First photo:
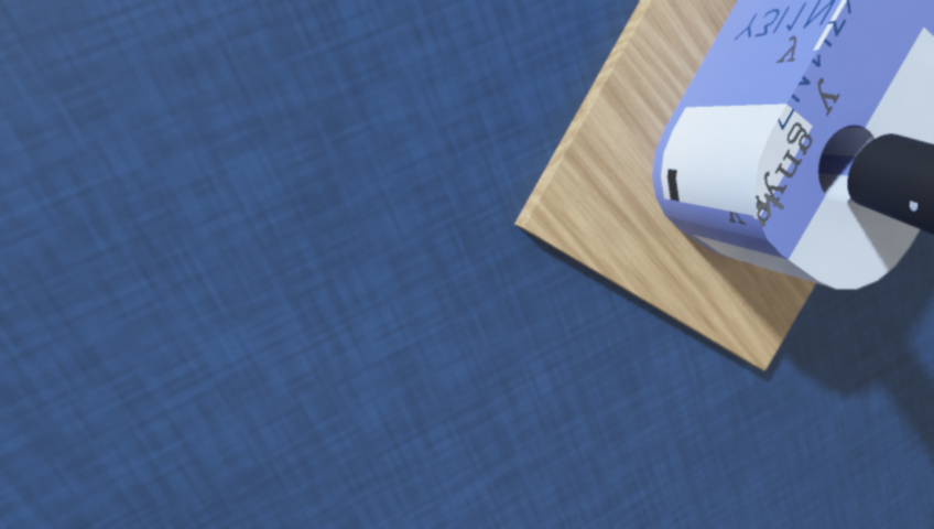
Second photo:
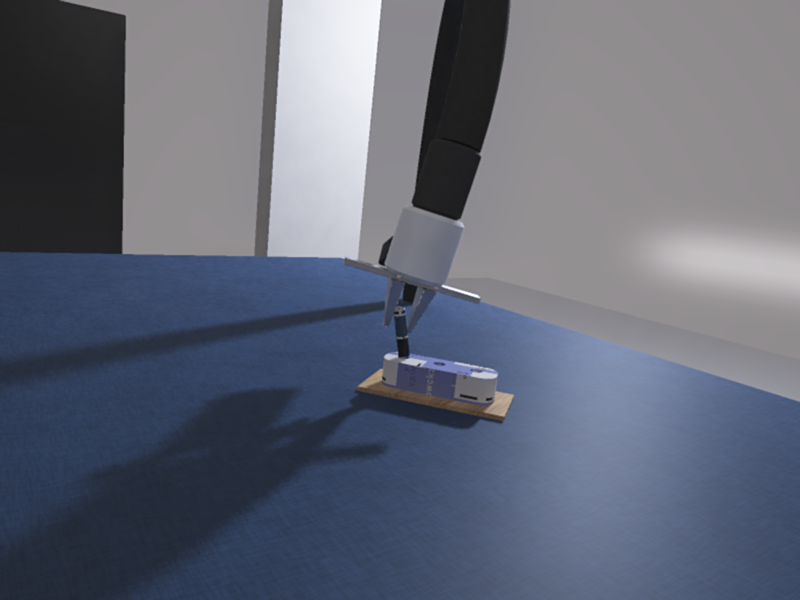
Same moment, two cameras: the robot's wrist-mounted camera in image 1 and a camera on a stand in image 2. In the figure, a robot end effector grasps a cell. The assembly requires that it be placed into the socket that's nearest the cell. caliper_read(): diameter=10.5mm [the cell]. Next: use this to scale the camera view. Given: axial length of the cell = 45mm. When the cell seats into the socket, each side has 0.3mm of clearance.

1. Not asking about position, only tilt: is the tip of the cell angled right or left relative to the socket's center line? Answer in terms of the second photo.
right
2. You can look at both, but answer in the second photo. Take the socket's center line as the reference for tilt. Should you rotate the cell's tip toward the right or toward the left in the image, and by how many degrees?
Toward the left, 12°
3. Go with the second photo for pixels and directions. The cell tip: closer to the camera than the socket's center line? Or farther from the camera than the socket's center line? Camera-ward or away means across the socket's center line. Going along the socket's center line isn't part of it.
closer
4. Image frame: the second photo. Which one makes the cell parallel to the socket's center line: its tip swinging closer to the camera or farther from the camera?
closer
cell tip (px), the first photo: x=876, y=169
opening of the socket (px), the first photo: x=849, y=164
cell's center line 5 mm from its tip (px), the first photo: x=907, y=180
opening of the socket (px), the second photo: x=403, y=357
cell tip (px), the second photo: x=404, y=355
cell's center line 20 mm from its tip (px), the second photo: x=401, y=334
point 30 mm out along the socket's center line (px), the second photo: x=407, y=324
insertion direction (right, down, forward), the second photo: [-0.10, 0.98, 0.19]
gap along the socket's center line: 2.2 mm
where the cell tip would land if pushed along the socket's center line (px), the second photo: x=403, y=357
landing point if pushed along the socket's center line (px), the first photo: x=862, y=168
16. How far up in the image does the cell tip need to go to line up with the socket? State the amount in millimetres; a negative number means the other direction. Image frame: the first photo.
0.4
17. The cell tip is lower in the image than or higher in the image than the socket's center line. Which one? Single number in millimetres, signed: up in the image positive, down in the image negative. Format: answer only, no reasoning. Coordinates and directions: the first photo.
-0.4
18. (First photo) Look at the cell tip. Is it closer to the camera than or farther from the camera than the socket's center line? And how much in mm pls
2.7 mm farther
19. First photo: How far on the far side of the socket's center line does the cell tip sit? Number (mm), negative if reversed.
2.7
